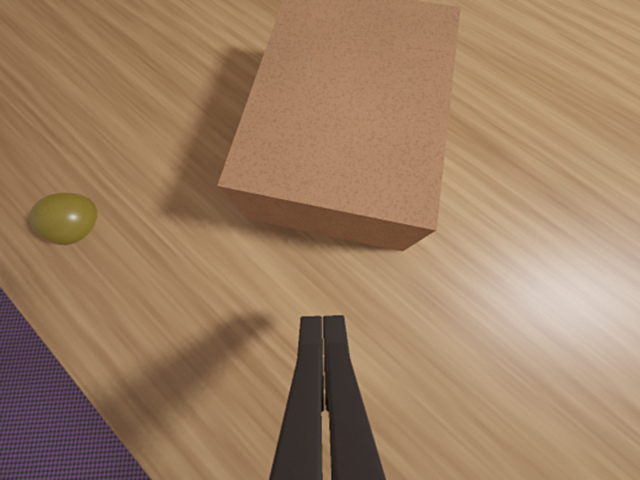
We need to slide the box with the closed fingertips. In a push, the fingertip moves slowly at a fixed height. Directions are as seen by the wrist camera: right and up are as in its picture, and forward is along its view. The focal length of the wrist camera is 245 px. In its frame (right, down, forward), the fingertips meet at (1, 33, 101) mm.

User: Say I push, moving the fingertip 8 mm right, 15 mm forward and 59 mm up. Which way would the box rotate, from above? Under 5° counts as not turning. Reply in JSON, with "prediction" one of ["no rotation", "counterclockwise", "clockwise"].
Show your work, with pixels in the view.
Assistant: The push goes from (322, 321) to (339, 185).
In the view, it goes mostly up.
The center of mass is at (347, 119). Projected to the push's height, it's at (349, 106).
The push's line passes through the center of mass.
Pushing up, through the center of mass, slides it with almost no turn.
Answer: {"prediction": "no rotation"}

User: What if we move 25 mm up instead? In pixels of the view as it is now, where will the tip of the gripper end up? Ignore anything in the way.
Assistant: (322, 261)

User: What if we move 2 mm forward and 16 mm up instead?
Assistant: (322, 282)

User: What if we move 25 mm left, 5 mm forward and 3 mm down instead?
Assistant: (264, 325)

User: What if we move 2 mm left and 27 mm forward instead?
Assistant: (318, 303)

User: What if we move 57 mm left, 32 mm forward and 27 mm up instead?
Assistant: (216, 252)

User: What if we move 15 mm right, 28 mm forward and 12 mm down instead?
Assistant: (350, 326)
